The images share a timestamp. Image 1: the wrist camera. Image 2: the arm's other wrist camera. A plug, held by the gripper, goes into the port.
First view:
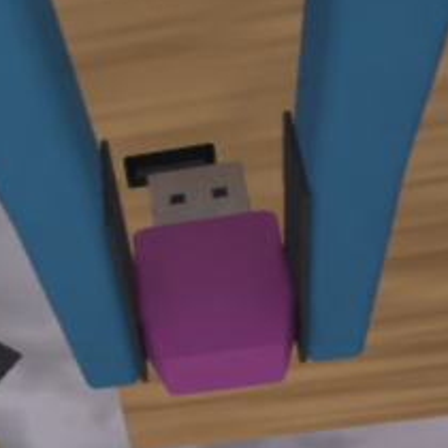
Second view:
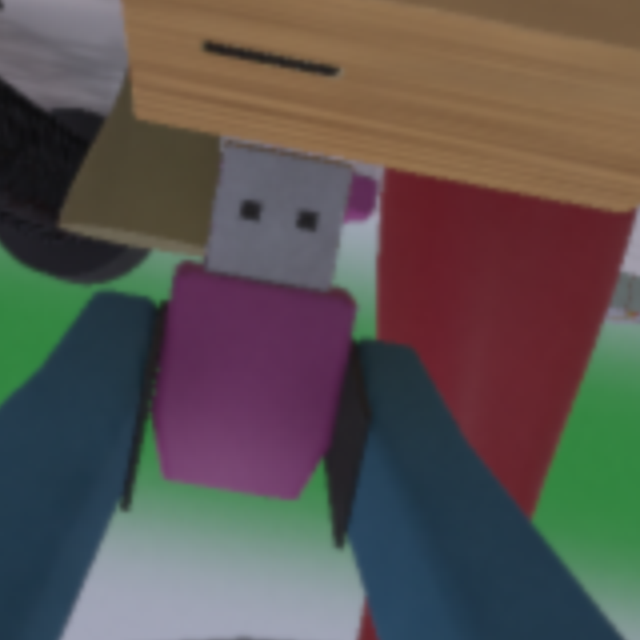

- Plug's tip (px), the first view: [195, 179]
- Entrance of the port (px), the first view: [170, 166]
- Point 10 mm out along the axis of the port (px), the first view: [174, 203]
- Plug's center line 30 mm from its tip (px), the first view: [223, 358]
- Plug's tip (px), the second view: [289, 152]
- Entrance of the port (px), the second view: [271, 59]
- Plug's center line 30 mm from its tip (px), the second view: [233, 463]
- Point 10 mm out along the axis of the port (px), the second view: [252, 163]
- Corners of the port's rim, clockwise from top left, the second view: [205, 40], [340, 67], [335, 77], [204, 51]
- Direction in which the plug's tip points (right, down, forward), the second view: [0.18, -0.97, -0.17]
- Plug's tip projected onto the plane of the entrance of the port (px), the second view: [305, 61]
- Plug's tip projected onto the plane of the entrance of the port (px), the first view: [191, 148]
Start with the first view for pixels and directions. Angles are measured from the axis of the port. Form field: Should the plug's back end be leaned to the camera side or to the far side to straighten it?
The back end should be leaned 11° to the camera side.
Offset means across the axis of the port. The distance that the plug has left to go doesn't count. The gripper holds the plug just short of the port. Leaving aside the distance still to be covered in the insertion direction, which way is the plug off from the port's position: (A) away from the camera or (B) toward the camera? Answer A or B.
B
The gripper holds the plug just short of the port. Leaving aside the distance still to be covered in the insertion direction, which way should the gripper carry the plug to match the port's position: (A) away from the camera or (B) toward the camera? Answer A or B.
A
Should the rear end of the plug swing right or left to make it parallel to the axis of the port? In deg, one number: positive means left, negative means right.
1
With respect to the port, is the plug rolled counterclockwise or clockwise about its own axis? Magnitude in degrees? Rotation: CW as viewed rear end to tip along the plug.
0°
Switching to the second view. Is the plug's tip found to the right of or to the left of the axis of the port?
Right
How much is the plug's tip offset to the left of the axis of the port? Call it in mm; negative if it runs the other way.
-3
